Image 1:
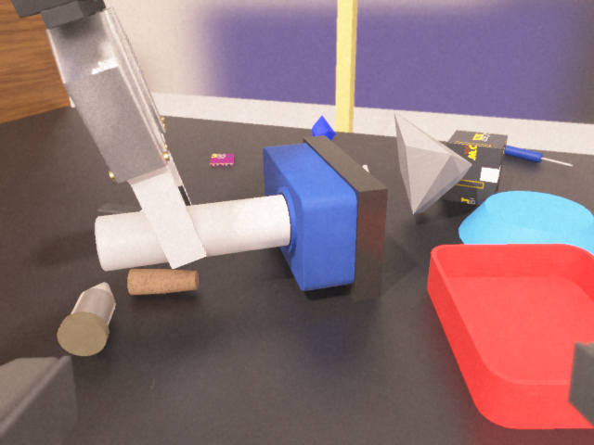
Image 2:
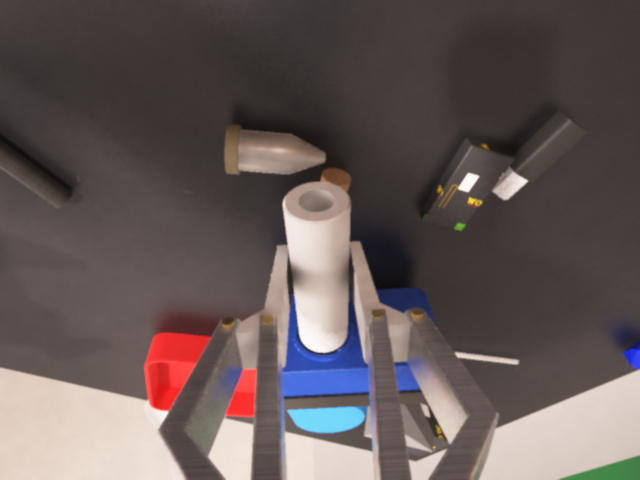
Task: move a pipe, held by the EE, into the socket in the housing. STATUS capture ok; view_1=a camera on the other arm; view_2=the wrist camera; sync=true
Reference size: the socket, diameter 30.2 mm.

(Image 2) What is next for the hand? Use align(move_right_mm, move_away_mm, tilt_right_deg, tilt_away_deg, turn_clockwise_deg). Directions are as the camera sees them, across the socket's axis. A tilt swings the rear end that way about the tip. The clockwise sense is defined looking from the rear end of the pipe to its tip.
align(0.0, 0.0, 0, 0, 0)
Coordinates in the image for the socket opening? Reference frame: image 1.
(284, 220)
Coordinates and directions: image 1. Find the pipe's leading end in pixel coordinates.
(283, 220)
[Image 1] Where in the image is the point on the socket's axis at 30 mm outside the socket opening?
(233, 226)
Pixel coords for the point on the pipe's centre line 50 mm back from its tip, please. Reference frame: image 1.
(197, 231)
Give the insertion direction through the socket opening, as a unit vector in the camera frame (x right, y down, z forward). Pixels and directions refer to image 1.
[0.96, -0.13, 0.23]
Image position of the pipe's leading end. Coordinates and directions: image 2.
(323, 330)
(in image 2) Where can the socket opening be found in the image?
(323, 330)
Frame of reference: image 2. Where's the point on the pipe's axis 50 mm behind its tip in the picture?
(320, 277)
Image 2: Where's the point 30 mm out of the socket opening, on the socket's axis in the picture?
(322, 301)
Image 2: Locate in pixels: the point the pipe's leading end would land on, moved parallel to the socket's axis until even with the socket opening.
(323, 330)
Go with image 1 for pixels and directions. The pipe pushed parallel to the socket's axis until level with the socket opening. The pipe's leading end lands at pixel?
(284, 220)
